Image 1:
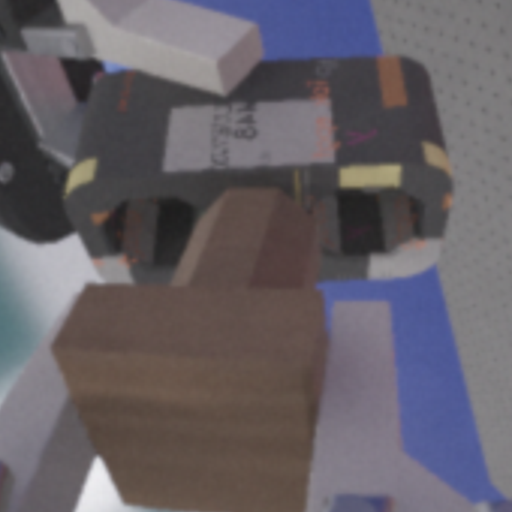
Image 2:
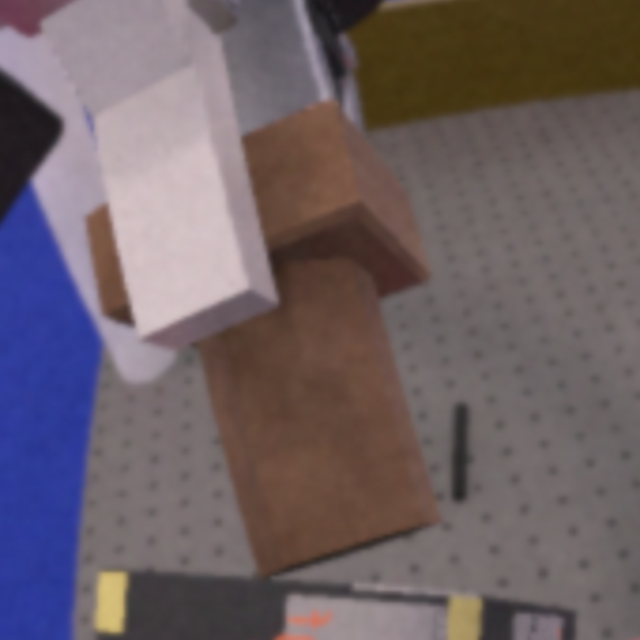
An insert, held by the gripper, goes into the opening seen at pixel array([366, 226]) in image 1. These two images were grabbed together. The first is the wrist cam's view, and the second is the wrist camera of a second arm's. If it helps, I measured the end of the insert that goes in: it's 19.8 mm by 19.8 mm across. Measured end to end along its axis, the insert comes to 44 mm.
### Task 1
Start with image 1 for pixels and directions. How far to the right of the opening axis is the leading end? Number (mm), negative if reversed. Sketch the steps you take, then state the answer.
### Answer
Leading end at (260, 240), opening at (366, 226)
Gap along the axis ≈ 4.6 mm
Pushed straight in, it lands at (260, 218)
Its miss has a component of 105.0 px left
Scale that way ≈ 5.79 px/mm
Offset = 105.0 / 5.79 = 18.1 mm
So: -18.1
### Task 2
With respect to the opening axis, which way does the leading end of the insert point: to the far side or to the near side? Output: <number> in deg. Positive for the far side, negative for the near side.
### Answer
20
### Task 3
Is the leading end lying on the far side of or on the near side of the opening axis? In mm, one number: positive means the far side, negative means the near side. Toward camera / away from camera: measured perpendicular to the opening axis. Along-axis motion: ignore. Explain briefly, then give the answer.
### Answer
Image 1: leading end at (260, 240), opening at (366, 226)
Image 2: leading end at (351, 550), opening at (431, 599)
Let g be the gap along the axis, d the offset away from image 1's camera, and s the offset to the right in image 1
s ≈ -18.2 mm
In image 1 it looks 0.3 mm out along the axis: 0.81 g + 0.59 d + 0.05 s = 0.3
In image 2 it looks -9.3 mm across the axis (right is positive): 0.96 d + 0.29 s = -9.3
Solving: g = 4.5 mm, d = -4.2 mm
So: -4.2
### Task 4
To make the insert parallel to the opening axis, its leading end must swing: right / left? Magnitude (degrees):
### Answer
9 degrees left
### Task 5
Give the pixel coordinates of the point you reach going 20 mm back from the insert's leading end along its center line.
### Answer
(235, 319)
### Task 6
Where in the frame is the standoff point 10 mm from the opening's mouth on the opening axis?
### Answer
(371, 274)
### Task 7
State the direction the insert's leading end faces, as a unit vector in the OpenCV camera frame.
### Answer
[-0.01, -0.54, 0.84]
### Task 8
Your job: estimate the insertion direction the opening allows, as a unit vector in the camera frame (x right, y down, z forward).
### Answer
[-0.14, -0.79, 0.60]
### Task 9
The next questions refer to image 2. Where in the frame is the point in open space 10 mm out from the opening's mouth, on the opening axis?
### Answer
(437, 522)
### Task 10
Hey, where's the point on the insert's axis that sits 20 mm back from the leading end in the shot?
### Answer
(303, 380)
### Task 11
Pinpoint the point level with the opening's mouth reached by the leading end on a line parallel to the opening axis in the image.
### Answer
(348, 591)
